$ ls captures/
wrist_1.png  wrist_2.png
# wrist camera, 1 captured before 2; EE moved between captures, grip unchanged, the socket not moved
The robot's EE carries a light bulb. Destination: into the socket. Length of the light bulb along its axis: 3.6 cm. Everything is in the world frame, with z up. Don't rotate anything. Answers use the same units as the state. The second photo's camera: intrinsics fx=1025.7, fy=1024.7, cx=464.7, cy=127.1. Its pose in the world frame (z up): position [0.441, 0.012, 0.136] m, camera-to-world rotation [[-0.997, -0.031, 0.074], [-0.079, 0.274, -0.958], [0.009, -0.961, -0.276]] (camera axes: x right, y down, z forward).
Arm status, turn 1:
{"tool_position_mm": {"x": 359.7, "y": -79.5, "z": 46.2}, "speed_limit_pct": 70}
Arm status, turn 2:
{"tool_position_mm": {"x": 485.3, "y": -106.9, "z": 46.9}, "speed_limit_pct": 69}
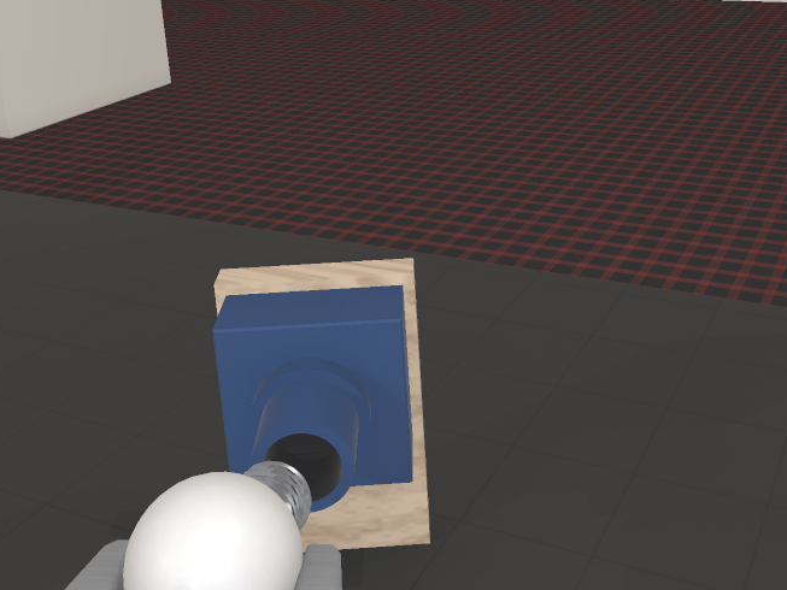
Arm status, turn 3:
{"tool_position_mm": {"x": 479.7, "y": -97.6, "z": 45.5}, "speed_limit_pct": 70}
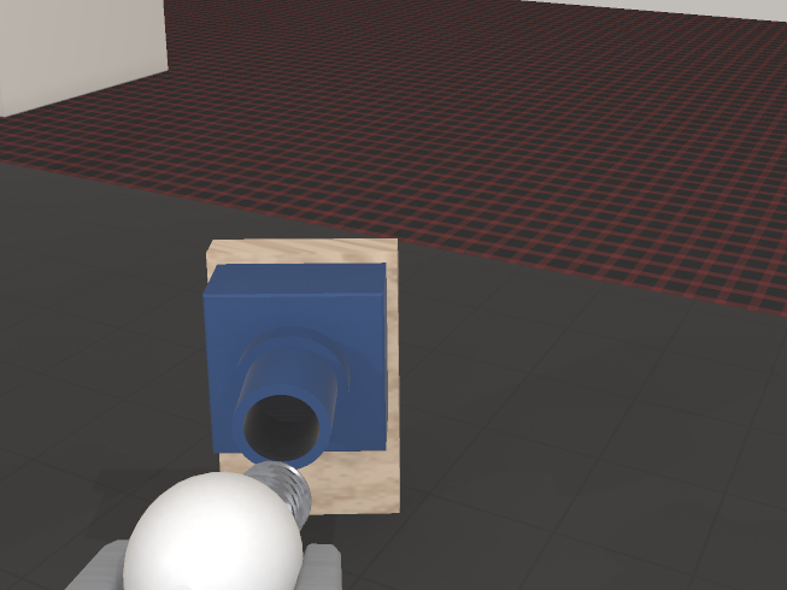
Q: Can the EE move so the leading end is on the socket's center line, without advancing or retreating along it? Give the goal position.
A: {"x": 481.1, "y": -97.4, "z": 45.6}
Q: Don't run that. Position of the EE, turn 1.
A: {"x": 359.7, "y": -79.5, "z": 46.2}
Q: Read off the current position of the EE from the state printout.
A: {"x": 479.7, "y": -97.6, "z": 45.5}
